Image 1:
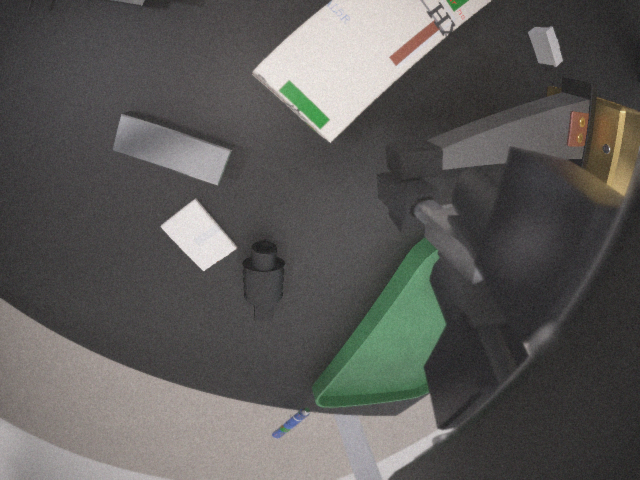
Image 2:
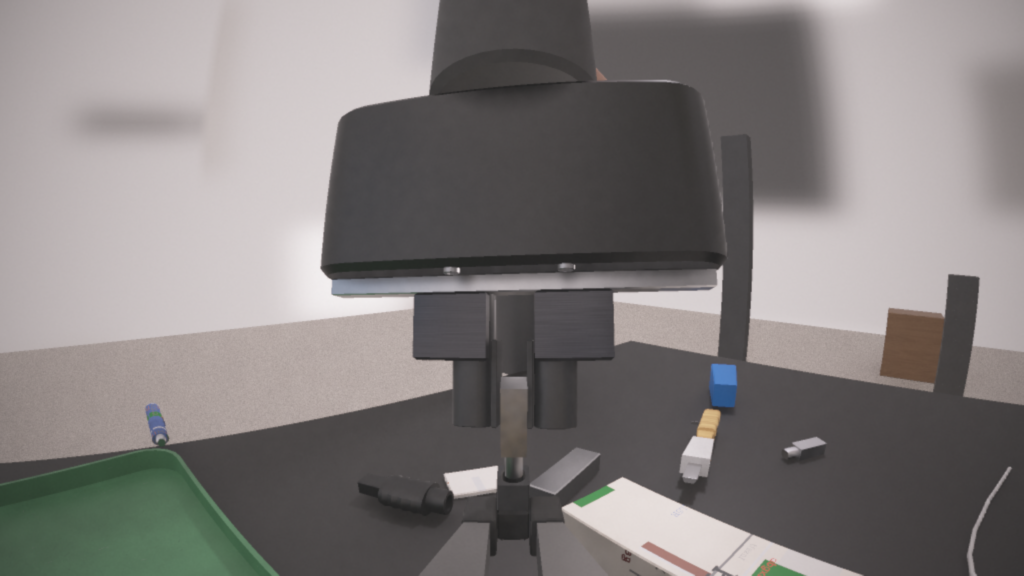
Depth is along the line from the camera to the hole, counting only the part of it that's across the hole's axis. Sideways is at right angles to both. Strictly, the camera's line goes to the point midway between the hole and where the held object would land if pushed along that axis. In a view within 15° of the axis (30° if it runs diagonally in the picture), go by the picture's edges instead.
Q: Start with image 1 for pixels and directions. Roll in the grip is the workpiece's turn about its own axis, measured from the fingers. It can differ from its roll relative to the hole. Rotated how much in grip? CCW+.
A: +8.6°
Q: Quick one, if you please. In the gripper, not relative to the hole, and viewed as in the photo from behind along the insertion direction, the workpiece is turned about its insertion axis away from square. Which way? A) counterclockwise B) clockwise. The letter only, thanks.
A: A
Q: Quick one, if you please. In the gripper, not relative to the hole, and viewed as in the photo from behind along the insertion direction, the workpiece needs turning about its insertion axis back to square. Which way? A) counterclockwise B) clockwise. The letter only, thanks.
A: B
